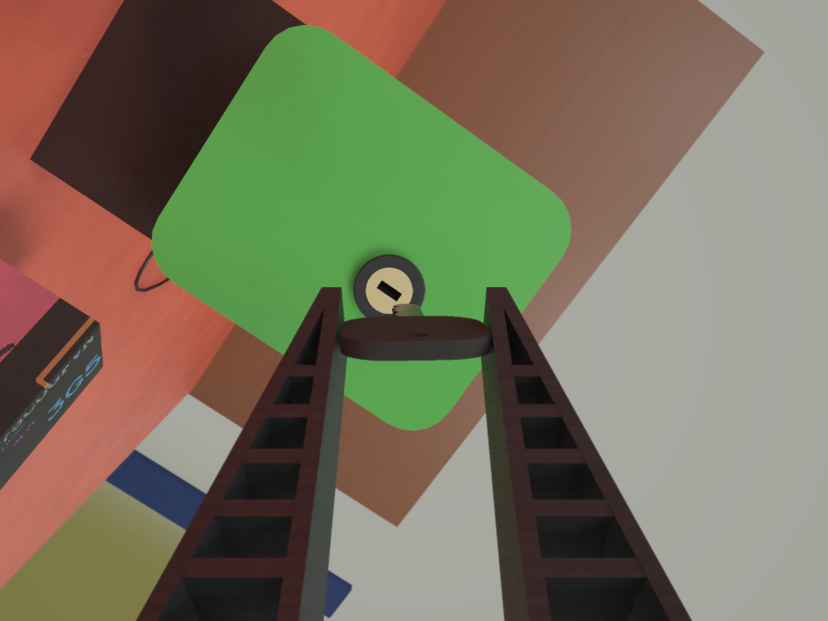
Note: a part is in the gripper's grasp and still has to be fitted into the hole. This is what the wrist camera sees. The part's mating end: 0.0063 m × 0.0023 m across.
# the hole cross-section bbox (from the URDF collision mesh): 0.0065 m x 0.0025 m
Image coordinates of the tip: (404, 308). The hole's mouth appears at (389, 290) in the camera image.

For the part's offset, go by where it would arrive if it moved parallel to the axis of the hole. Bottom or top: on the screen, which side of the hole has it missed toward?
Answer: bottom

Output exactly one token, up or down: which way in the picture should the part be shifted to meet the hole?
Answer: up

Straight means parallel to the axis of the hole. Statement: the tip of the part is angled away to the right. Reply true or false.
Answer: false

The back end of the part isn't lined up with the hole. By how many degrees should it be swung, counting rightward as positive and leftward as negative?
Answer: -3°

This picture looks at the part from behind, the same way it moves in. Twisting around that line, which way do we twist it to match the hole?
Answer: Clockwise.

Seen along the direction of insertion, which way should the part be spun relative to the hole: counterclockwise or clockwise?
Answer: It should be spun clockwise.

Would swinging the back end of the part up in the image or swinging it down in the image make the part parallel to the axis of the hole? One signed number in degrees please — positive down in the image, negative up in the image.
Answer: 1

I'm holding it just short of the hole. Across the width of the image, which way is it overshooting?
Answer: To the right.
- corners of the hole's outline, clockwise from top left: (381, 279), (402, 293), (396, 301), (376, 287)
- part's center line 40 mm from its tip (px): (415, 341)
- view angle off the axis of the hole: 9°
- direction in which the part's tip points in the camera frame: [-0.06, -0.15, 0.99]

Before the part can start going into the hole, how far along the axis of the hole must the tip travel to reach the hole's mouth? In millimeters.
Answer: Unclear when looking along the axis: probably 21 to 41 mm. A look from the side would help.
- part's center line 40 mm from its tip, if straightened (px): (404, 347)
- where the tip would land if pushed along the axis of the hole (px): (404, 293)
